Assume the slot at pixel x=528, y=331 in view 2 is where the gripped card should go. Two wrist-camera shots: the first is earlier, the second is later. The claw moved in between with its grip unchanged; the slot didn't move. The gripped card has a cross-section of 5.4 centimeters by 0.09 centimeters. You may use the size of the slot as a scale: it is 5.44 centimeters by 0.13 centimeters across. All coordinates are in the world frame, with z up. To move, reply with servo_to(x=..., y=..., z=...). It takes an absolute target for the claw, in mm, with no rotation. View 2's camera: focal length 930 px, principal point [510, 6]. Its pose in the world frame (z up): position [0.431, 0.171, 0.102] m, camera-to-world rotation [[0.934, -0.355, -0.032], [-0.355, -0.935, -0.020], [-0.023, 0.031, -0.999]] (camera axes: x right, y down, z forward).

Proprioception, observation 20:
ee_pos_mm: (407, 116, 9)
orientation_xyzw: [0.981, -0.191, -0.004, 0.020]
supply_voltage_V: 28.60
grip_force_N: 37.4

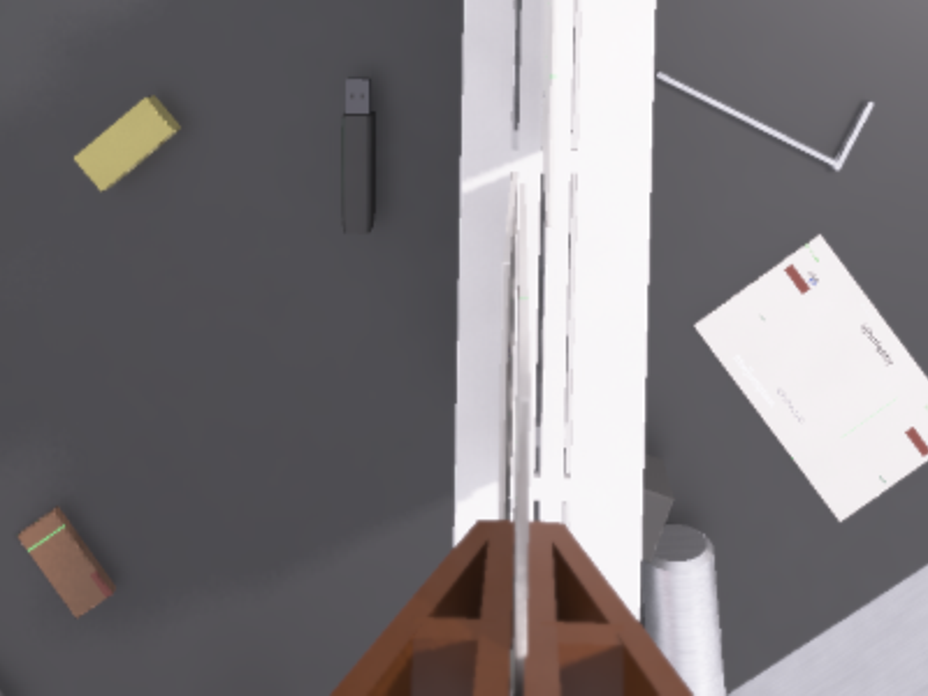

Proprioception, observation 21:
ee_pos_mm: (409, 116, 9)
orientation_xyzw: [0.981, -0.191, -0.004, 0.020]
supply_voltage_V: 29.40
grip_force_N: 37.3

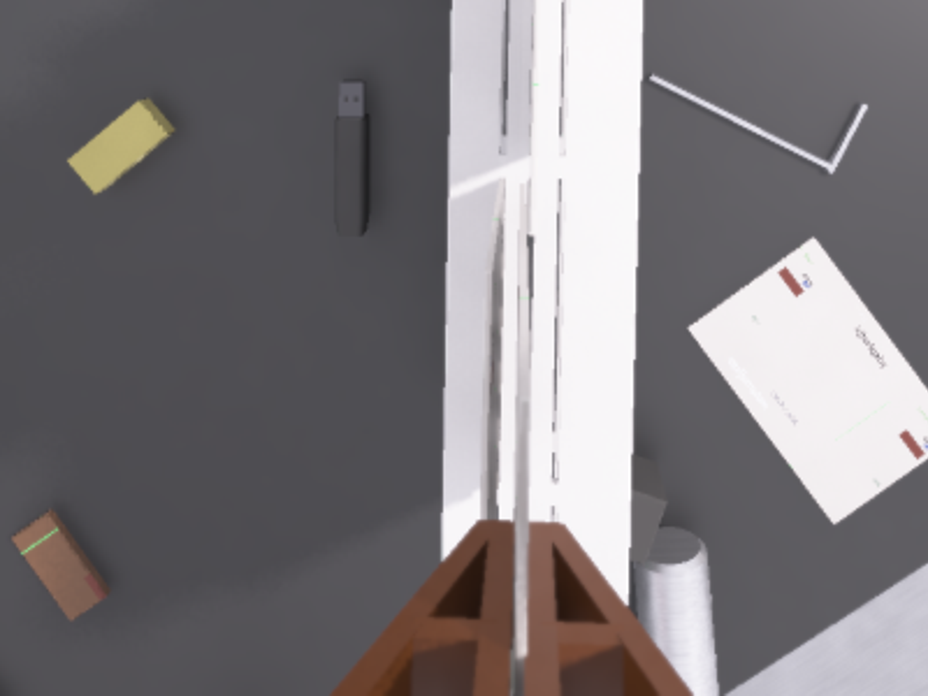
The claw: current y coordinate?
116 mm

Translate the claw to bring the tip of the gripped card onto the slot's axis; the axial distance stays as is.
servo_to(x=410, y=115, z=9)

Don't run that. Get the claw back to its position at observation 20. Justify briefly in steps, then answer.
Now at (409, 116, 9)
Move by (-2, 0, 0)
x: 409 - 2 = 407
y: 116 + 0 = 116
z: 9 + 0 = 9
So: servo_to(x=407, y=116, z=9)
